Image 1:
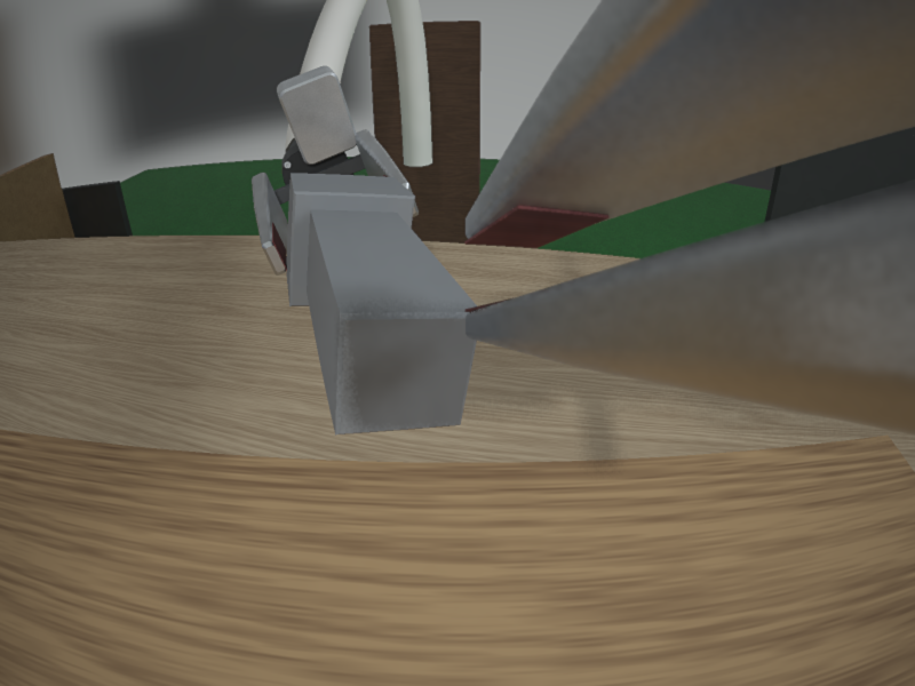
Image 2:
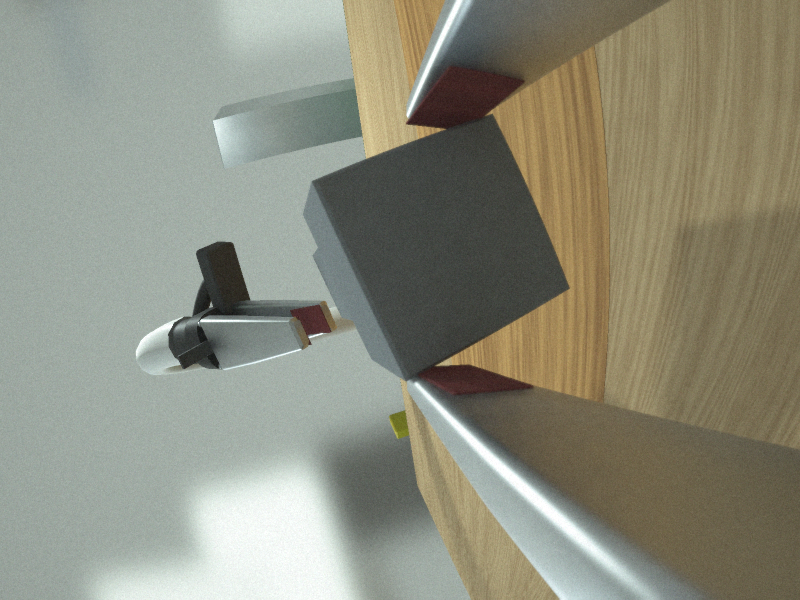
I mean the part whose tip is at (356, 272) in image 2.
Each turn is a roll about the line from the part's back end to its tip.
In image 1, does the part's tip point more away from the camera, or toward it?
toward
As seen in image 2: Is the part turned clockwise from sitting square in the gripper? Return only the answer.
no
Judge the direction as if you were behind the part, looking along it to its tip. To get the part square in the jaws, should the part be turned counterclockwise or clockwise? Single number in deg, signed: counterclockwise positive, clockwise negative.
-26
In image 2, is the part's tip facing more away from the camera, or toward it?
away
